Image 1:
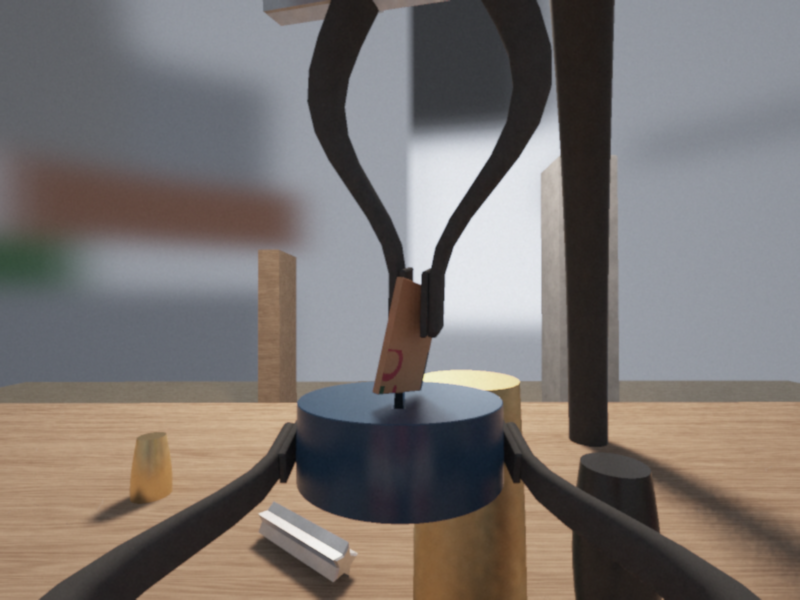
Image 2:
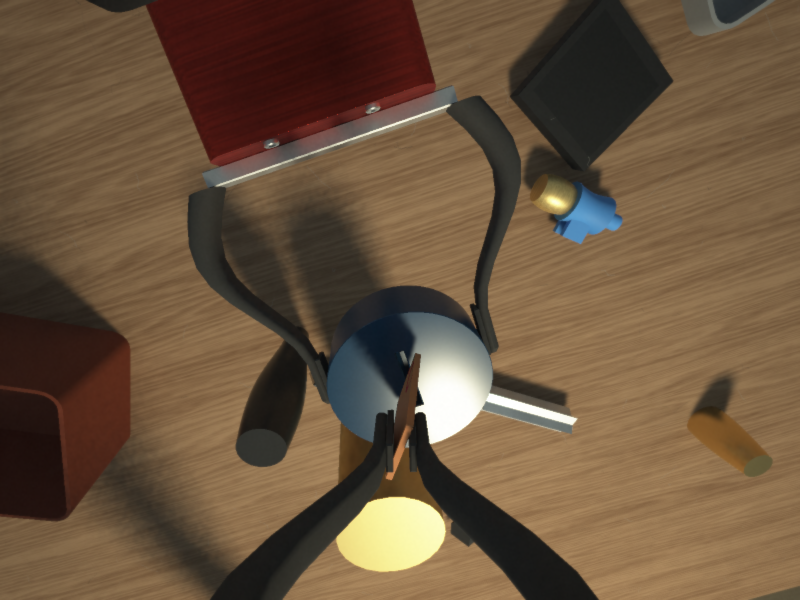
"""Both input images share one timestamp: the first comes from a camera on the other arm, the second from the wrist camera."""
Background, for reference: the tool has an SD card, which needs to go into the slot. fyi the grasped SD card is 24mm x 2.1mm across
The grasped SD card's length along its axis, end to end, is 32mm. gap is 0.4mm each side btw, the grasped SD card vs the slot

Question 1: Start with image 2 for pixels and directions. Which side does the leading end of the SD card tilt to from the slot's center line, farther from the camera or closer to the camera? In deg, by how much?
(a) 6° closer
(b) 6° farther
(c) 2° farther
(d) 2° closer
d
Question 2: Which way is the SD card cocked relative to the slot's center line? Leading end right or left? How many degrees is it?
right, 12°
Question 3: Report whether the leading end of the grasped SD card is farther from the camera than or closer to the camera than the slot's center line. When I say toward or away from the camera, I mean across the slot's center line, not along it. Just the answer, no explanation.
closer
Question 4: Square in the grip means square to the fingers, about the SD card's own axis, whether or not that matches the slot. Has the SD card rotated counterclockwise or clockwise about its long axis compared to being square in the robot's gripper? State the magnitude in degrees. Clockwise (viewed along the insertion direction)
clockwise, 15°
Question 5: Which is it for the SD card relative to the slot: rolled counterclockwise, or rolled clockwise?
clockwise
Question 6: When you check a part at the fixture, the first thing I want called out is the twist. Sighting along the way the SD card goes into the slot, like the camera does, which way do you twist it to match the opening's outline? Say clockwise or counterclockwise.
counterclockwise
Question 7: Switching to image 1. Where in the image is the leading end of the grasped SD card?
(398, 391)
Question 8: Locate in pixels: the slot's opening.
(398, 398)
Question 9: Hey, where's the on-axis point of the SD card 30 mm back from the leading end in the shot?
(420, 291)
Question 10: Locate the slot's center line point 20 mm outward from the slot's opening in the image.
(398, 331)
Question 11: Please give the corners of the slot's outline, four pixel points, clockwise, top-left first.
(394, 390), (403, 390), (403, 408), (393, 408)
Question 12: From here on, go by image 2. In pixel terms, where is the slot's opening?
(410, 380)
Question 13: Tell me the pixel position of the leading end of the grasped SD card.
(408, 379)
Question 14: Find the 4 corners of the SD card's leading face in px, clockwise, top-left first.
(415, 352), (421, 354), (403, 403), (397, 402)
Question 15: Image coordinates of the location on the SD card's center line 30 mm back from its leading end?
(399, 448)
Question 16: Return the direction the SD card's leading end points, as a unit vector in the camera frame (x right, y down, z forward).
[0.11, -0.49, 0.87]
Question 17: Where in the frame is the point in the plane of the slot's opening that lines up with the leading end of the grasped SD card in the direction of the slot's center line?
(408, 374)
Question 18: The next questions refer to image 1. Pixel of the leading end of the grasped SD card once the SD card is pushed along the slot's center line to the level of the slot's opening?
(398, 400)
